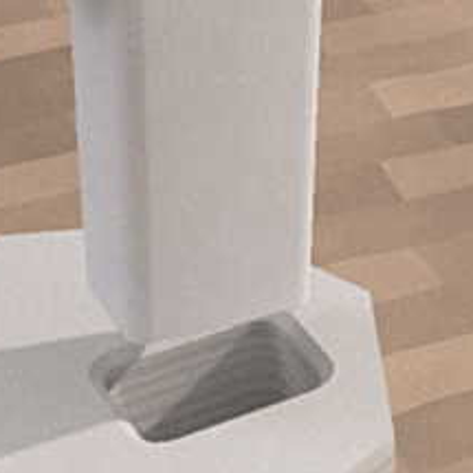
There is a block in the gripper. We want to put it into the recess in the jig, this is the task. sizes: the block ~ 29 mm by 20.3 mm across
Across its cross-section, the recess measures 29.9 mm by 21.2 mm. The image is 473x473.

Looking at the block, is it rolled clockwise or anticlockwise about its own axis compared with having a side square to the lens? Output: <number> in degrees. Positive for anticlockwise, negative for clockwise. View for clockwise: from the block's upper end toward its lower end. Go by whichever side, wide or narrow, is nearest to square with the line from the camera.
+23.6
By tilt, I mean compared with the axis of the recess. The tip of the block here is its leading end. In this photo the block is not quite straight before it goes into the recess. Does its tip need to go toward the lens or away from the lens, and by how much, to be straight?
Away from the lens, 1.9°
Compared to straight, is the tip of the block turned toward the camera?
Yes
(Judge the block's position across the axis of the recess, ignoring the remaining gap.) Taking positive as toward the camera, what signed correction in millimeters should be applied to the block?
+1.5 mm
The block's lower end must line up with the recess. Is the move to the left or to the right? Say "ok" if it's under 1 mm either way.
ok
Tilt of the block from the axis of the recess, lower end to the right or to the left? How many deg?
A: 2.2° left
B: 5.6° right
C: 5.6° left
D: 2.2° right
C
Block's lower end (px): (198, 293)
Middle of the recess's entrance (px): (211, 369)
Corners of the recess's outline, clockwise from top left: (93, 363), (269, 304), (330, 375), (147, 440)
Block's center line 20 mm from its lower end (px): (196, 171)
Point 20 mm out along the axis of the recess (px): (197, 259)
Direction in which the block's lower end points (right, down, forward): [-0.07, 0.76, 0.65]
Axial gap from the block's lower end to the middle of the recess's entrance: 13.1 mm
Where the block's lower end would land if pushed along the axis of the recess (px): (207, 363)
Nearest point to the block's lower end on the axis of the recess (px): (202, 298)
